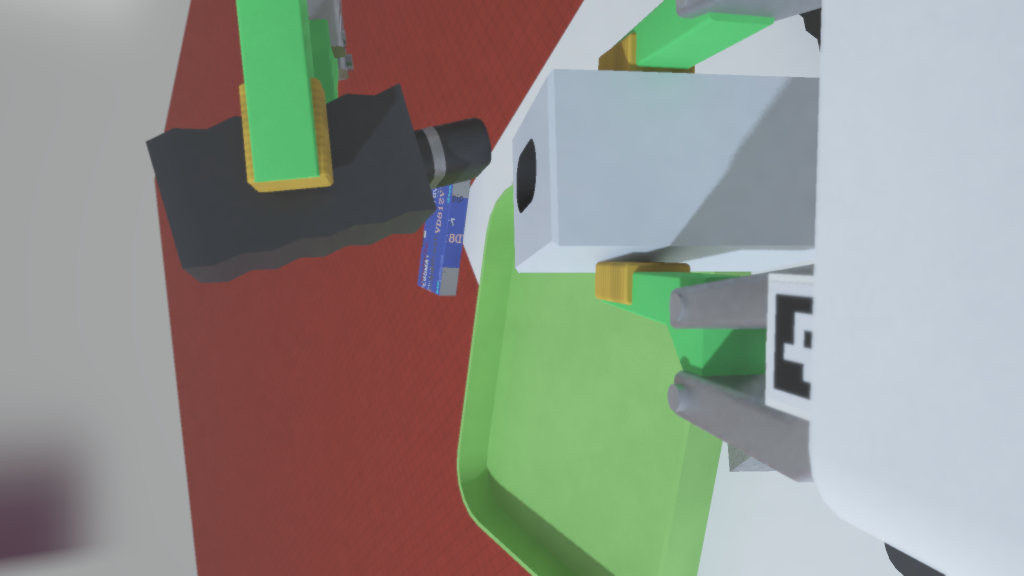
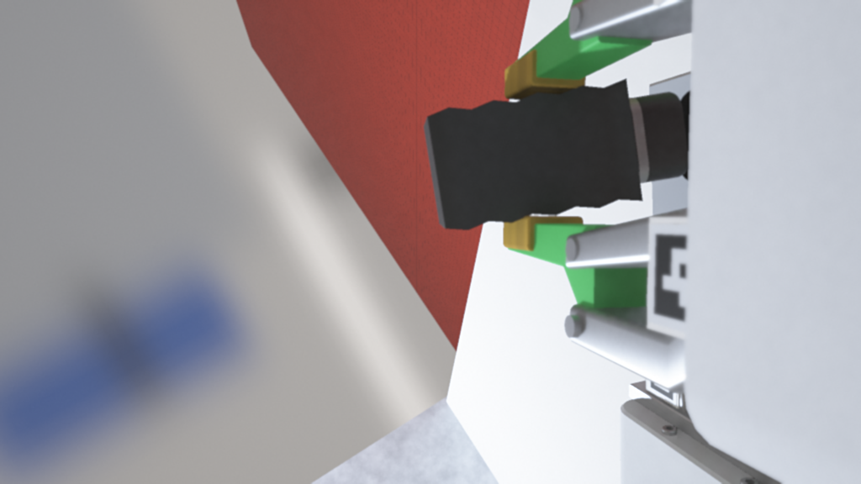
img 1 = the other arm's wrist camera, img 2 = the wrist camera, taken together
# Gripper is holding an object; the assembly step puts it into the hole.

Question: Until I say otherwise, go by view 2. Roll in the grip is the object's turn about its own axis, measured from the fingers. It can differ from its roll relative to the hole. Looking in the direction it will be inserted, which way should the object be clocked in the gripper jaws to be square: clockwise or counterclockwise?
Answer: Counterclockwise
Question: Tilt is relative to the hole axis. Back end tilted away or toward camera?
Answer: away
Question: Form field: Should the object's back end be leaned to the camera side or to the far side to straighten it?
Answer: The back end should be leaned 15° to the camera side.
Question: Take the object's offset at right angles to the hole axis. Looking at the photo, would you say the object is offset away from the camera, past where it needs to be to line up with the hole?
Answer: No
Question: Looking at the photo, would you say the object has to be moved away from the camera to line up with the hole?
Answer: Yes
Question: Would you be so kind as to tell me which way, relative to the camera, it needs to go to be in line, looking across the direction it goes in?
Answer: Away from the camera
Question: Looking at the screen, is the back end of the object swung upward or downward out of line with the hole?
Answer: downward
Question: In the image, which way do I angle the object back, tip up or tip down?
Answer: Tip down
